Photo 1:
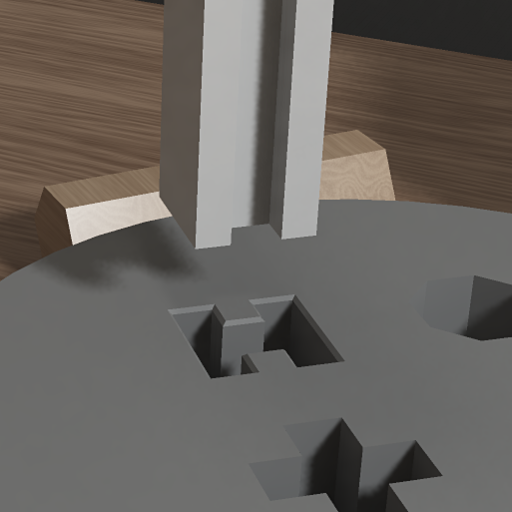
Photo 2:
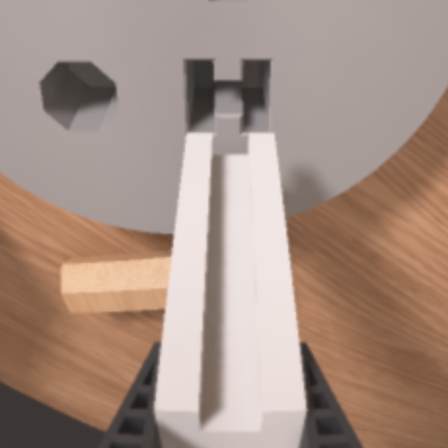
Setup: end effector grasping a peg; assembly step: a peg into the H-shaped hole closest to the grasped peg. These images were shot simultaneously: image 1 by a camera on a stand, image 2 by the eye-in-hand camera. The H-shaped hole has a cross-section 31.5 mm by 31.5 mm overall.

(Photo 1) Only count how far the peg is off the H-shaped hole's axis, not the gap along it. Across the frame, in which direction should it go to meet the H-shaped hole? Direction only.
right

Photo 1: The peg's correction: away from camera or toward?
Toward the camera.

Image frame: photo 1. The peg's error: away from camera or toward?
Away from the camera.

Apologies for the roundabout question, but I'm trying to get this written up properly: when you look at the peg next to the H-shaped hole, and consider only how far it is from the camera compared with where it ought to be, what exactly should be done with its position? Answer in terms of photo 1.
Move it closer to the camera
